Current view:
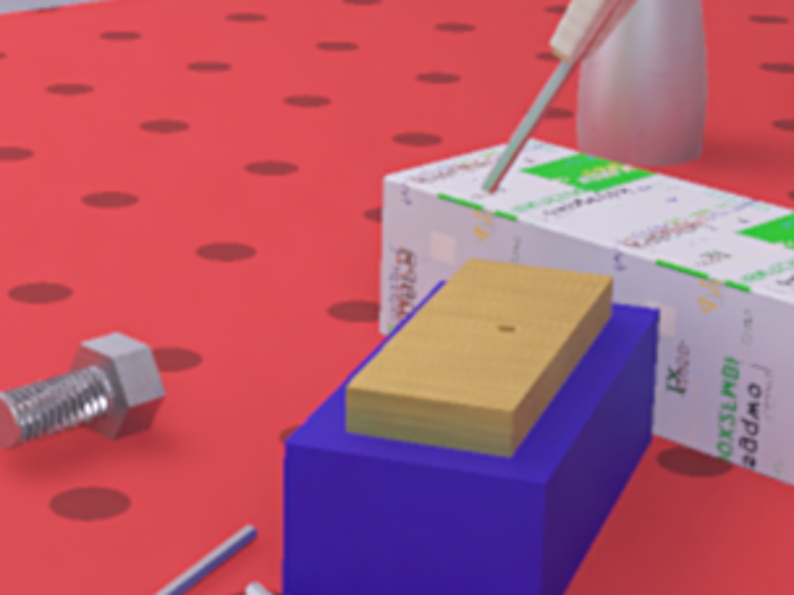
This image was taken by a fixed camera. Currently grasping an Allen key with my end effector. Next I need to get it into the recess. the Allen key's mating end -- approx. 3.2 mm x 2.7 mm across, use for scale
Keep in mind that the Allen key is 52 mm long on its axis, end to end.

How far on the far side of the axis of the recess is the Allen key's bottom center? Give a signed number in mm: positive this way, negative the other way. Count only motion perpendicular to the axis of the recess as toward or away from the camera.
+2.6
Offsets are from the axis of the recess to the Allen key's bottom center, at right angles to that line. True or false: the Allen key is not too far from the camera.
False
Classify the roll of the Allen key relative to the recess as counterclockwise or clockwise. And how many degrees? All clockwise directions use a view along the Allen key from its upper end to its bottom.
Hard to tell from this view: somewhere between 70° clockwise and 3° counterclockwise. A closer look or another angle would help.
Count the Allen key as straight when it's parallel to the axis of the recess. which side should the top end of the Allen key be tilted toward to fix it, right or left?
left
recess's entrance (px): (507, 328)
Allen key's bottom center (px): (486, 190)
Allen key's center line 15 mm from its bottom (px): (528, 126)
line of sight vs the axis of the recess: 70°
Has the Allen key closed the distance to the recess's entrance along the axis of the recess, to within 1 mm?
no
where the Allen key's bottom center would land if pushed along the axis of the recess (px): (481, 322)
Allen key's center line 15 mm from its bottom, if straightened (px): (489, 114)
